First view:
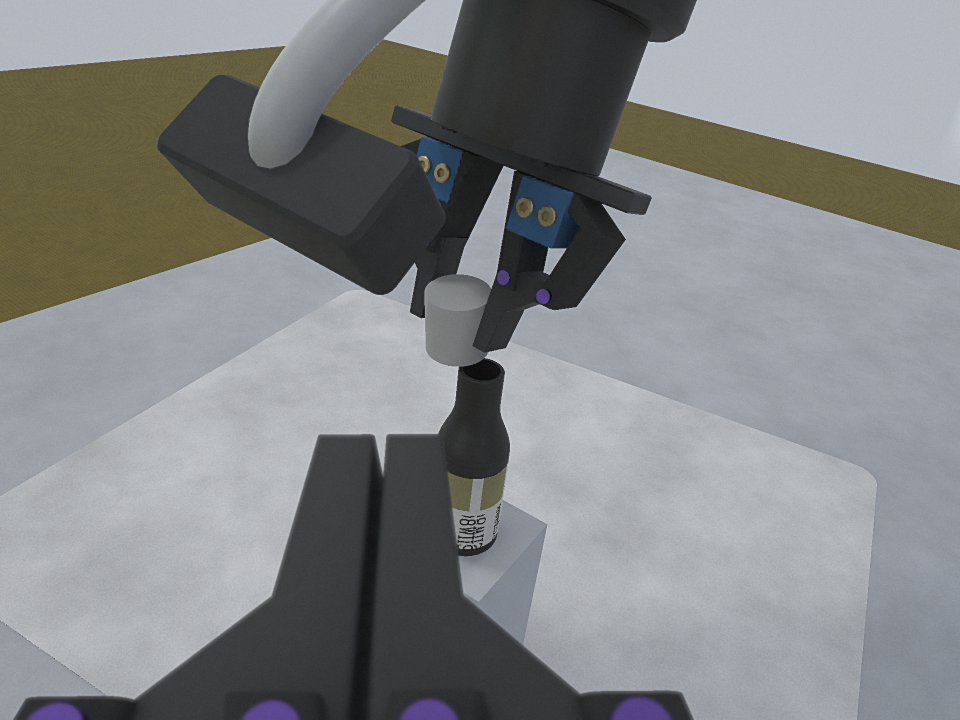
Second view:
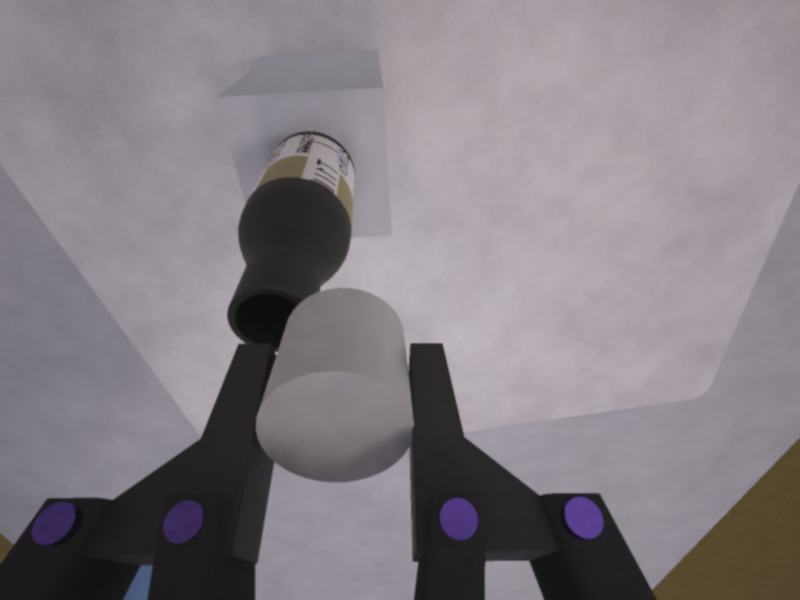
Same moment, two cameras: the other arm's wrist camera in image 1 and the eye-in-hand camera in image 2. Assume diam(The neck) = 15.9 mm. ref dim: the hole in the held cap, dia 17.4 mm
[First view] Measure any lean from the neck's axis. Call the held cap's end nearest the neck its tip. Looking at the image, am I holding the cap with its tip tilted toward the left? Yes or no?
No
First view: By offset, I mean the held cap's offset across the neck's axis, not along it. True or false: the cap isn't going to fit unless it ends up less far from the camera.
True
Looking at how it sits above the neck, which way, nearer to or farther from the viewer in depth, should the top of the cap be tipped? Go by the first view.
Away from the viewer
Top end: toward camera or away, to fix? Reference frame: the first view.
away
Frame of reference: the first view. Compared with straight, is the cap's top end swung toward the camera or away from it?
The top end is swung toward the camera.
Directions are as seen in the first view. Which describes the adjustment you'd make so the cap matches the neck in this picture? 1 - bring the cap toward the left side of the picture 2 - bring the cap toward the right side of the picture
2
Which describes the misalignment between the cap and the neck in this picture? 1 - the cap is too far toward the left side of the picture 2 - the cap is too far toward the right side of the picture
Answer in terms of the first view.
1
